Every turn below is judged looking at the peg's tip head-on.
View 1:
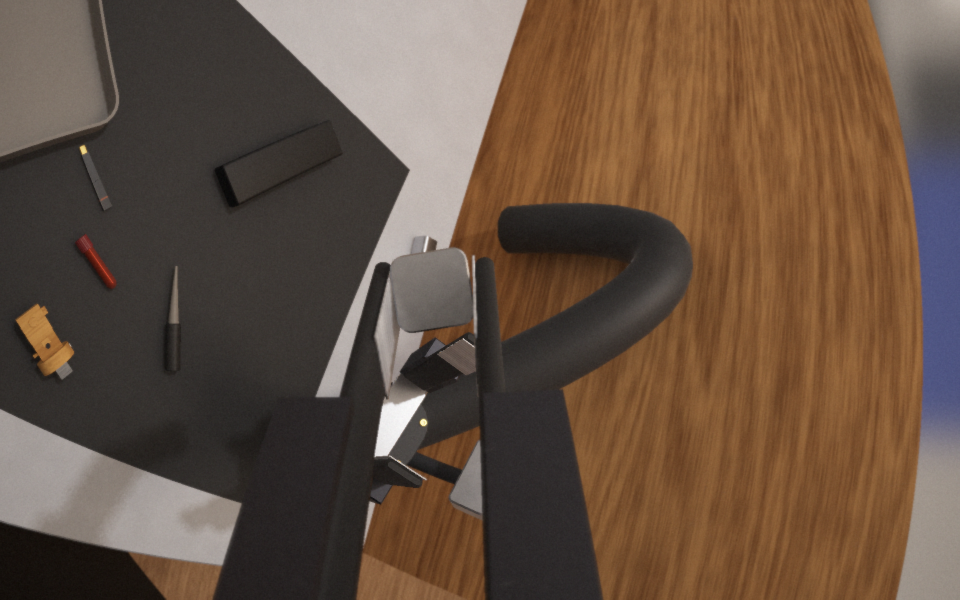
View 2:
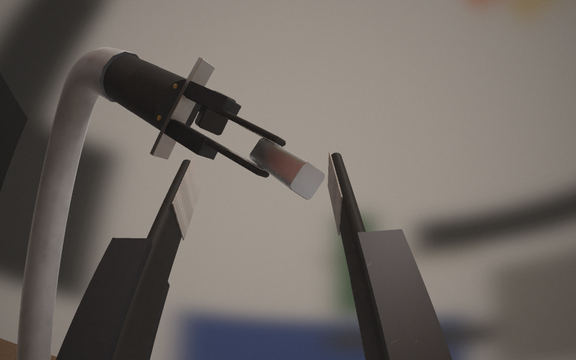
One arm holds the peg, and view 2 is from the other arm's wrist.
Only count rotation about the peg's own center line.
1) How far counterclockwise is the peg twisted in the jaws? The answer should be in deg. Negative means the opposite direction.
-6.7

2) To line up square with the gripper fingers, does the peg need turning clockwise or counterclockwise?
Counterclockwise

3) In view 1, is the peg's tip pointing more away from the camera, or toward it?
Away
